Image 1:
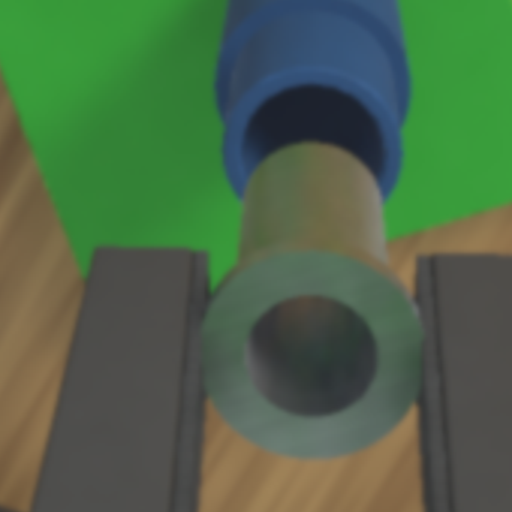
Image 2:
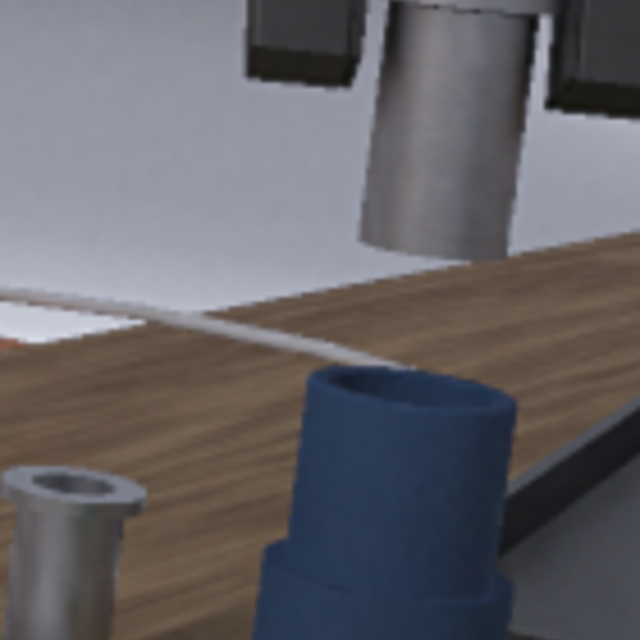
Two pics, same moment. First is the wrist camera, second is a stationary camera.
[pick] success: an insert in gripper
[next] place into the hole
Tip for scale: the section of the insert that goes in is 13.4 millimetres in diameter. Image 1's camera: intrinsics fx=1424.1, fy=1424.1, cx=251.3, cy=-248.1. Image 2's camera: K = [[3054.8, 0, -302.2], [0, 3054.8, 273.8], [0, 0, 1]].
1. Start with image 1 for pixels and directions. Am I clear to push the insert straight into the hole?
Yes. It's lined up and straight, so guide it straight in.
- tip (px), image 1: (312, 208)
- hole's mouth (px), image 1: (312, 153)
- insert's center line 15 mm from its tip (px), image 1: (311, 292)
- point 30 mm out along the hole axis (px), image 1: (311, 309)
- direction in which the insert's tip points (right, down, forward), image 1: [0.04, -0.16, 0.99]
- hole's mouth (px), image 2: (412, 387)
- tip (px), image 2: (431, 247)
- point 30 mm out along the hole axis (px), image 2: (456, 64)
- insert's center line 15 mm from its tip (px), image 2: (453, 85)
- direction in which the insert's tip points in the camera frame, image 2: [-0.09, 0.98, 0.17]
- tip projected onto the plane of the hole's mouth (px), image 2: (412, 388)
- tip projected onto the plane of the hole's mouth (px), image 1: (312, 148)
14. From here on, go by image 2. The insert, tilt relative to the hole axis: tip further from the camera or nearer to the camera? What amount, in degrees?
0°
